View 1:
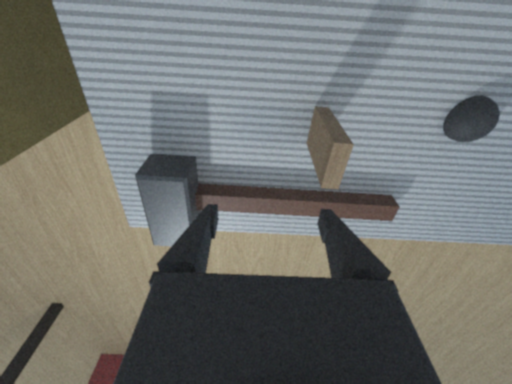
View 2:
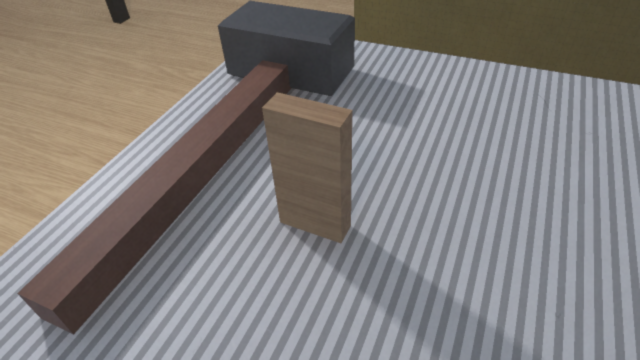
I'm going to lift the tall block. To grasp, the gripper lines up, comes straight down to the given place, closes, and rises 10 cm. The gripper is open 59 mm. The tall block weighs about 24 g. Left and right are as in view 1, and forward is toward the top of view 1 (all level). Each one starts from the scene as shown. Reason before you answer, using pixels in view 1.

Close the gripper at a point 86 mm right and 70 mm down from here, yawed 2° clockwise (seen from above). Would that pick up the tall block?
Open fingertips: (336, 154) and (407, 160)
Their height above the table: 55 mm
Way in: a finger hits the tall block at (339, 175).
Answer: No.

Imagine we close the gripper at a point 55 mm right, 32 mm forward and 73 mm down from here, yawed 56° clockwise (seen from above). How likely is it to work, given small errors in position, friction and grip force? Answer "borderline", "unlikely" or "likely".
Open fingertips: (326, 79) and (354, 147)
Their height above the table: 52 mm
Way in: clear.
The fingers overlap it by 26 mm from their tips.
They only catch its edge, so the first finger pushes it aside.
Answer: unlikely

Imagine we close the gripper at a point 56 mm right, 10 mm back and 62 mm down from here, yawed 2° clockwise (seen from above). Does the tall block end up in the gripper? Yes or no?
Open fingertips: (299, 169) and (371, 174)
Their height above the table: 63 mm
Way in: clear.
The fingers overlap it by 15 mm from their tips.
Width at the pads: 14 mm
Once gripped, the pads press on it head-on.
Weight: about 24 g
Center of mass: (325, 143), 13 mm horizontally from the middle of where it's gripped
The pads can hold that.
Answer: Yes

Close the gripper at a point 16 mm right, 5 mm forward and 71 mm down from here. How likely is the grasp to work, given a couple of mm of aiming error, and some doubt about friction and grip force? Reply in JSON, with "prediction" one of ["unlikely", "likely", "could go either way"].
Open fingertips: (250, 148) and (323, 151)
Their height above the table: 54 mm
Way in: a finger hits the tall block at (334, 159).
Answer: {"prediction": "unlikely"}

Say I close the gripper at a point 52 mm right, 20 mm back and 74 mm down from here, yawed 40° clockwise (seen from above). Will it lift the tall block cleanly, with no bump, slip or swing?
Open fingertips: (302, 154) and (345, 193)
Their height above the table: 52 mm
Way in: clear.
The fingers overlap it by 26 mm from their tips.
They meet a corner or a slope.
That's too steep for friction to hold.
Answer: No.
